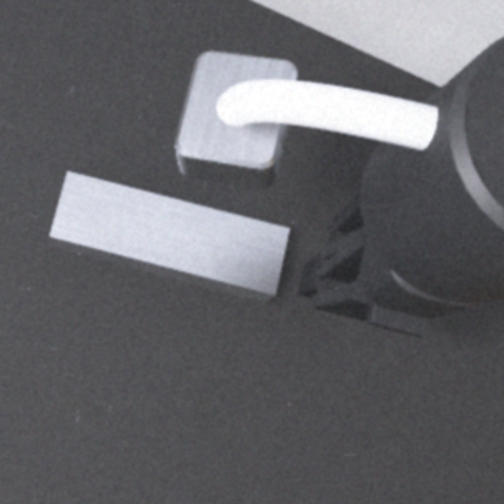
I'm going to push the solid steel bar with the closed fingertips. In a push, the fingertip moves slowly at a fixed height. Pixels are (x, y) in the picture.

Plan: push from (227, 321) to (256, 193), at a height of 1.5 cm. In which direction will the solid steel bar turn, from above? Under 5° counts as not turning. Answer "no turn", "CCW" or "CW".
CCW
